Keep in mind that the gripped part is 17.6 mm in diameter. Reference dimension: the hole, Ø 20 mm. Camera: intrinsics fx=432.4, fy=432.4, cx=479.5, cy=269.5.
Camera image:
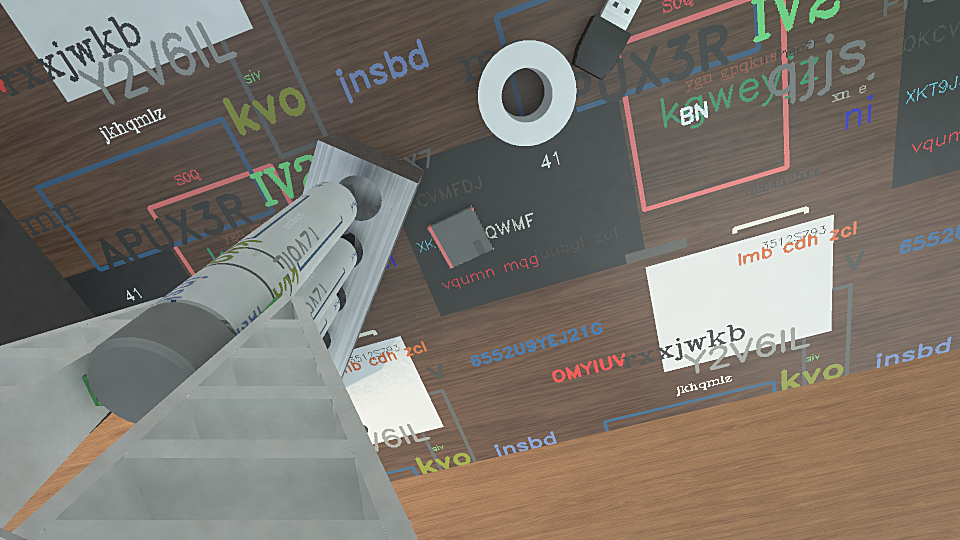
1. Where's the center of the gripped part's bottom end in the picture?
[352, 186]

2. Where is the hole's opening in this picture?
[358, 198]

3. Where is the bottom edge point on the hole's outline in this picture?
[361, 220]

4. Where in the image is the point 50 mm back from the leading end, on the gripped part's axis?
[310, 226]

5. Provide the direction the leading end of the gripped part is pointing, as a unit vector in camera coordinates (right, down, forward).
[-0.01, -0.42, 0.91]

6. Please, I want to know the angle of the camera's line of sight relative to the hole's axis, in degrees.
21.9°

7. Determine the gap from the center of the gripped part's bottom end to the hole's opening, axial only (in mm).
4.4 mm

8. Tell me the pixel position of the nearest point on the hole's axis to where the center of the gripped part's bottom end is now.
[355, 201]

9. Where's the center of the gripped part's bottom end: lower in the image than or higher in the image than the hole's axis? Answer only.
Higher

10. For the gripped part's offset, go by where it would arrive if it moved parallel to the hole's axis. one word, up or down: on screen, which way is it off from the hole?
up

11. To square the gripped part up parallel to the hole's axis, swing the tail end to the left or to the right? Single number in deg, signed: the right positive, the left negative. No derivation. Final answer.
-0.6

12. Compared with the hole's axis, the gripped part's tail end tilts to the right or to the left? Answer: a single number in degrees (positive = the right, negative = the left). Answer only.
0.6

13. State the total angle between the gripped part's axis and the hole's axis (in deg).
0.6°
